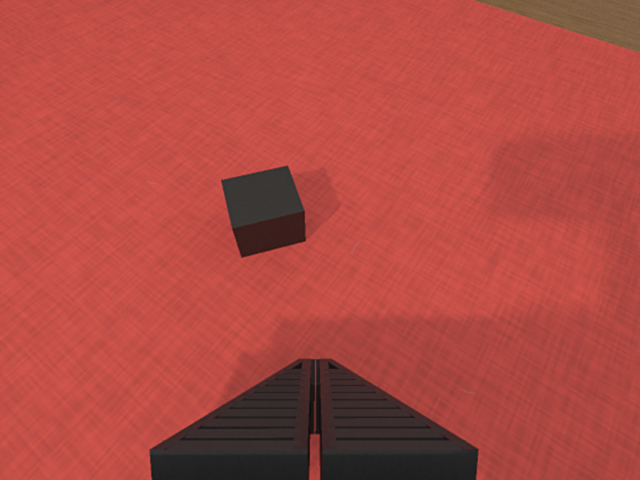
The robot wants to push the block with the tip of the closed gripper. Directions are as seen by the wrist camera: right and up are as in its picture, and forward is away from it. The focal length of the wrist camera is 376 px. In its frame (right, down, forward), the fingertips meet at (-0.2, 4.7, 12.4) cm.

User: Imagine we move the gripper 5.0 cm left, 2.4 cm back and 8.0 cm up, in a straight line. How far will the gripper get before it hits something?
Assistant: All the way

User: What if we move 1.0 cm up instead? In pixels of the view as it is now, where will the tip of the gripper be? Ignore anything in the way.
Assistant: (315, 350)

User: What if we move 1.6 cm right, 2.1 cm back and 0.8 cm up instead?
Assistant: (370, 381)
